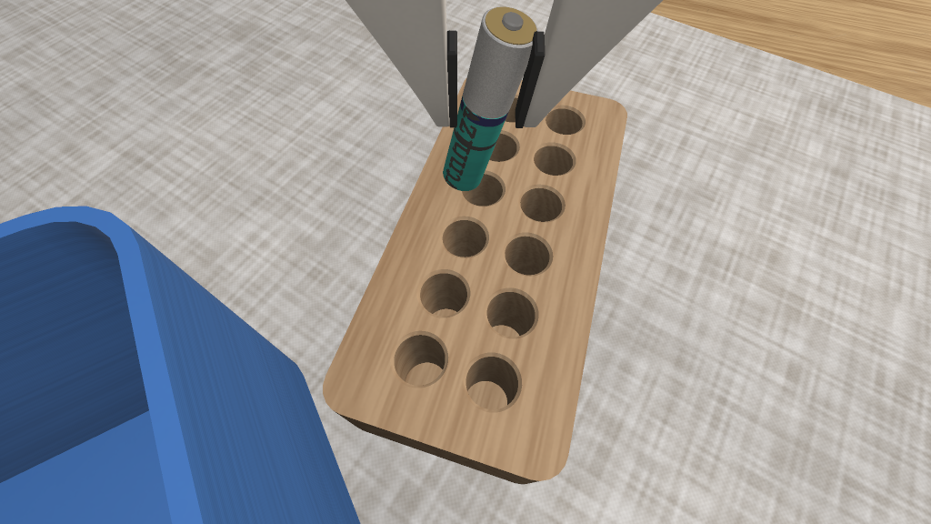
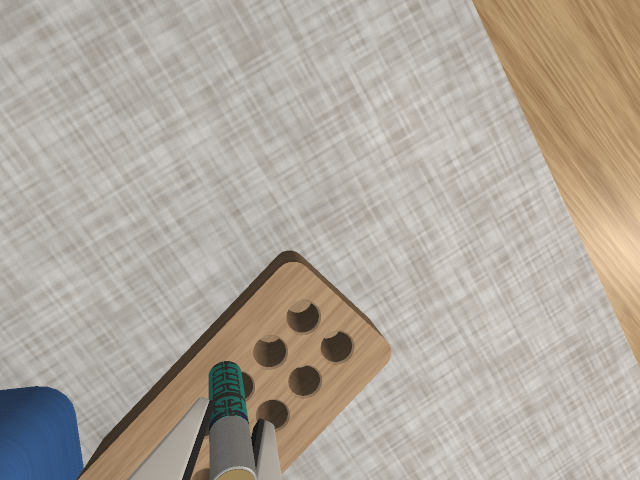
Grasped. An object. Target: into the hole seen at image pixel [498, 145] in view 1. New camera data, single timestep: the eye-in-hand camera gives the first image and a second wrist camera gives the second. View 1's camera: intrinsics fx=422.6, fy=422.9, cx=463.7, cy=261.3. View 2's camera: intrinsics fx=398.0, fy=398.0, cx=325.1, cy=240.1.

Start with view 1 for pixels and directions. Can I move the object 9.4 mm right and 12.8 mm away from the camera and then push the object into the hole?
Not yet. Tilt the object's back end 11 degrees left and 3 degrees away from the camera, pivoting on its leading end. Then make that move, and slide it straight in.
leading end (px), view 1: (462, 175)
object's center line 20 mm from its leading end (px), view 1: (479, 122)
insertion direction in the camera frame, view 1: [-0.01, 0.49, 0.87]
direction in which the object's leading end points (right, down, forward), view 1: [-0.20, 0.42, 0.88]
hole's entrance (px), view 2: (269, 352)
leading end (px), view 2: (225, 374)
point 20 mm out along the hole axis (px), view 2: (269, 381)
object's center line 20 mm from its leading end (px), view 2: (228, 415)
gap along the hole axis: 1.1 mm
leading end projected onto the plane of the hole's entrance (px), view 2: (225, 373)
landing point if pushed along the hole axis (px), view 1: (461, 178)
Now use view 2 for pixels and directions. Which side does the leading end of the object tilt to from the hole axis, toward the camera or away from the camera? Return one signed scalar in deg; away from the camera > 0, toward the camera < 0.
-7
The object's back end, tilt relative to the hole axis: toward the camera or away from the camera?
away
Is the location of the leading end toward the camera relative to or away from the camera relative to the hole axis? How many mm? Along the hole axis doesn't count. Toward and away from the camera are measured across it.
8.1 mm away
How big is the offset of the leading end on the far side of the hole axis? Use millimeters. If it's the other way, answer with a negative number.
8.1
